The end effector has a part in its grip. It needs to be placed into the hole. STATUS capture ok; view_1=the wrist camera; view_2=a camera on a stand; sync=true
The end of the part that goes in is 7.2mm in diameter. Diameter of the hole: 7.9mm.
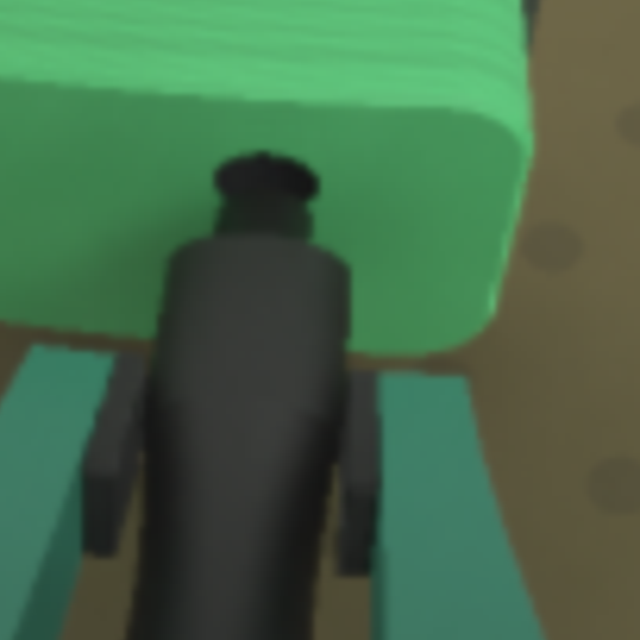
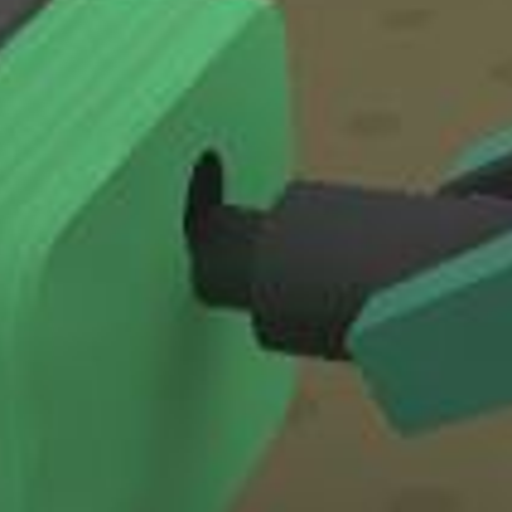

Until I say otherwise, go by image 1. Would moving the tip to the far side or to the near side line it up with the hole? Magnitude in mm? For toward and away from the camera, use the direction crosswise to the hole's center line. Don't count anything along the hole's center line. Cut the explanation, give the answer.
Near side, 3.8 mm
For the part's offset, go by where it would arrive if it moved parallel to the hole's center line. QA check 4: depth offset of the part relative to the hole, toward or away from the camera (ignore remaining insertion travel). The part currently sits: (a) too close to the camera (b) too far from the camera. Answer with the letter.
b
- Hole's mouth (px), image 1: [266, 183]
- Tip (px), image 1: [264, 214]
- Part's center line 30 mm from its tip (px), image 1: [226, 580]
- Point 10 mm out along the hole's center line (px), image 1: [255, 296]
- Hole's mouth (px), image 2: [204, 204]
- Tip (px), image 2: [208, 254]
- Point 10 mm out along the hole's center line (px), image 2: [336, 221]
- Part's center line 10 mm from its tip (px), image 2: [340, 271]
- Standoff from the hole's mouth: 0.2 mm
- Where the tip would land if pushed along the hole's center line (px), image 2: [206, 253]
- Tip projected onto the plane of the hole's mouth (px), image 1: [265, 212]
